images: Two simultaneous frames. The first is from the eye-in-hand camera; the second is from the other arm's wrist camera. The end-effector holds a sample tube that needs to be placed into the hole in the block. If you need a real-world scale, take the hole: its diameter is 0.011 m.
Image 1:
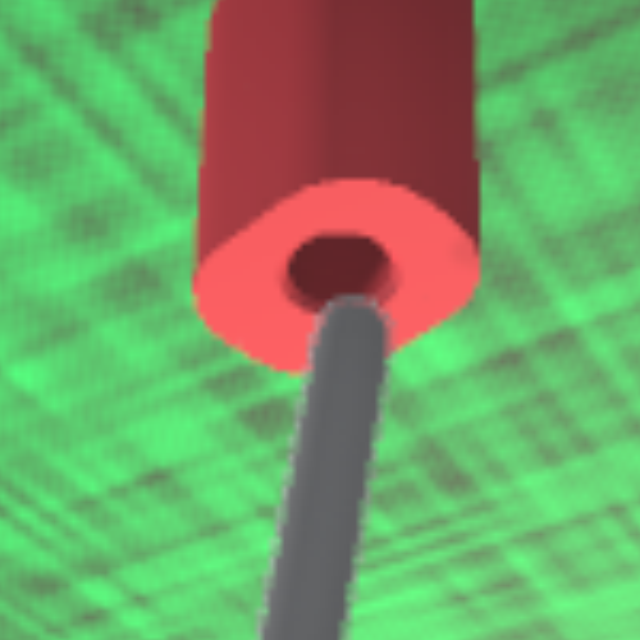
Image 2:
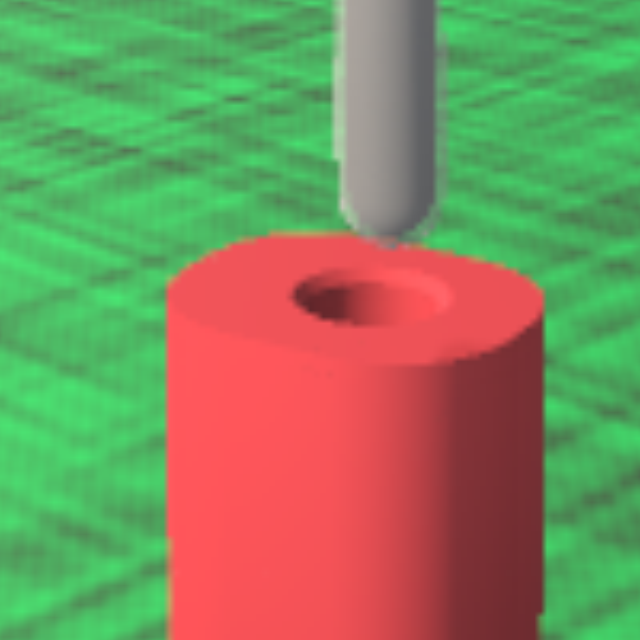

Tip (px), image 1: (358, 306)
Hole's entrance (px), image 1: (339, 276)
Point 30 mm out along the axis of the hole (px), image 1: (336, 517)
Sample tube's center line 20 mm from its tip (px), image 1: (331, 462)
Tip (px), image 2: (391, 245)
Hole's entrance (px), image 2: (371, 295)
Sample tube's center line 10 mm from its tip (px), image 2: (390, 122)
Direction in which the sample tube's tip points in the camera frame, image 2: [0.01, 1.00, 0.04]
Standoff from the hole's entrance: 4.9 mm
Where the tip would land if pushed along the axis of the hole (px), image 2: (391, 303)
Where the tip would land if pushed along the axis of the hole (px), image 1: (359, 269)
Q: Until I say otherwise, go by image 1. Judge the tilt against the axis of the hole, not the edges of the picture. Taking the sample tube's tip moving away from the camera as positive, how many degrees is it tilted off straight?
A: 2°
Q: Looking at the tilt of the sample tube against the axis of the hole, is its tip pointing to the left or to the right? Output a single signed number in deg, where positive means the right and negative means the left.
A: 7
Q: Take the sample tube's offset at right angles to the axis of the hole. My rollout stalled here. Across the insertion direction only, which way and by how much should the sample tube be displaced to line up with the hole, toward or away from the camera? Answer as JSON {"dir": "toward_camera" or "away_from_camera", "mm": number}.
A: {"dir": "away_from_camera", "mm": 1.1}
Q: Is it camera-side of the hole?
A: Yes.
